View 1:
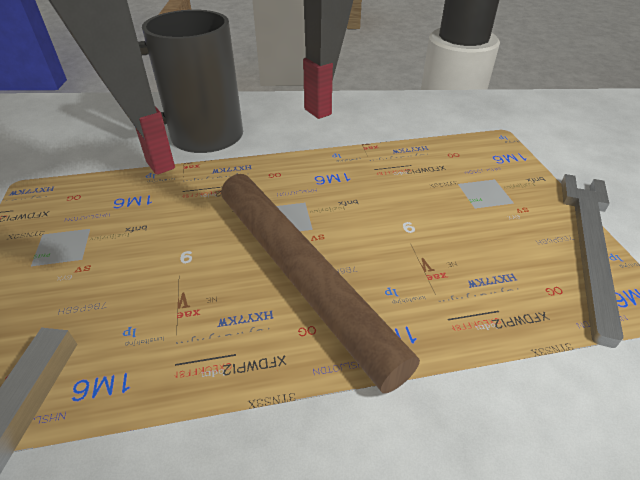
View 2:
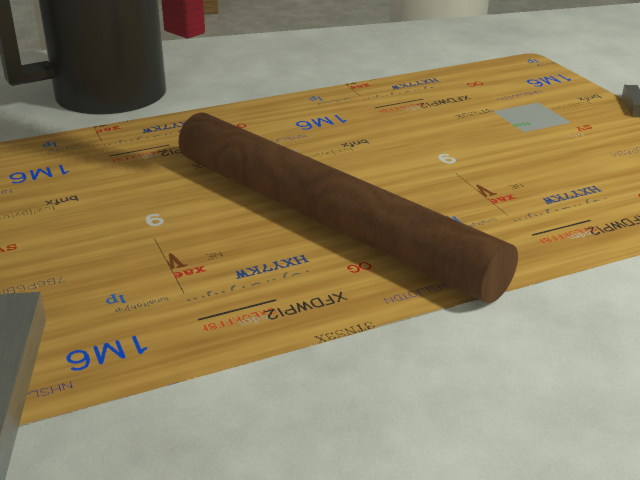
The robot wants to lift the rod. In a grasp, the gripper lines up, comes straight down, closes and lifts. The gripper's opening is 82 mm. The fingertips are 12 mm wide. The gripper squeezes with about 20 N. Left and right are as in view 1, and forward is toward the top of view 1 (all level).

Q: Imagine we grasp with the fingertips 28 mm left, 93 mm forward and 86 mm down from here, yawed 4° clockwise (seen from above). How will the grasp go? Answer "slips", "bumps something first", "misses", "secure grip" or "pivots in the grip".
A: misses
